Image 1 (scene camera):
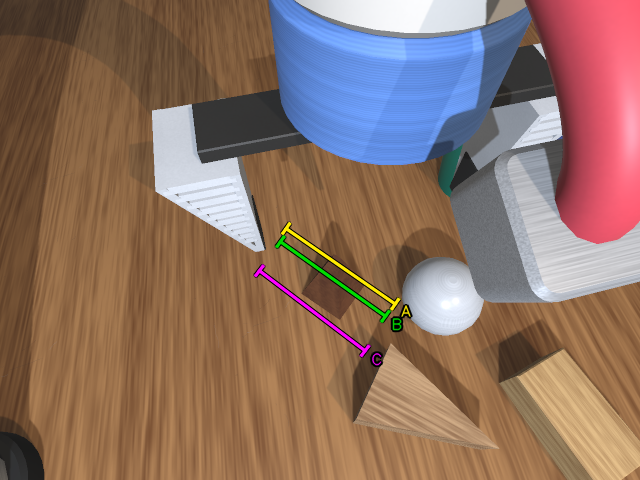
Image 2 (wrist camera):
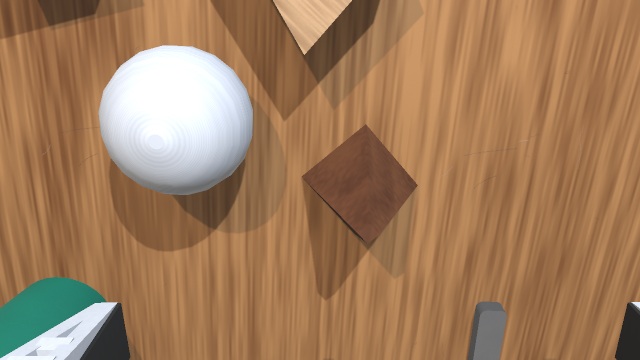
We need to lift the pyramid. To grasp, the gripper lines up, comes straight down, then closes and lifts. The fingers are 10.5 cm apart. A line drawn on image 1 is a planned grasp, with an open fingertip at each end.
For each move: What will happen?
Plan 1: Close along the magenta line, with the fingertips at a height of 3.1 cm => The fingers miss it, and close on air.
